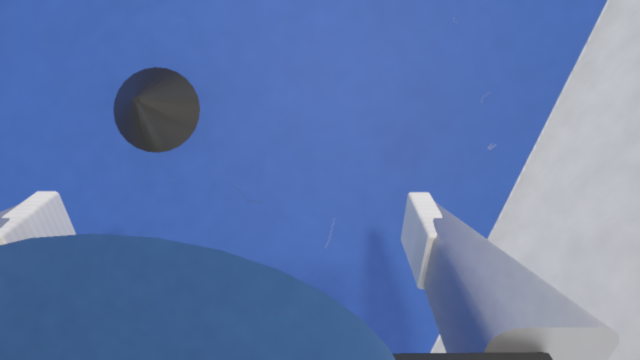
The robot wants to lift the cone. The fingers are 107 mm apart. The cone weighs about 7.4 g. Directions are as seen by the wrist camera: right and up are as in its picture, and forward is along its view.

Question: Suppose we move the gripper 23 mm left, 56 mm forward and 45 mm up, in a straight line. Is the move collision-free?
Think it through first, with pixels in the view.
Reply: Path of the gripper's tip: (238, 216) to (219, 112)
Height above the table: 50 mm to -5 mm
After 62 mm, a finger hits the table at (106, 143).
Answer: No.
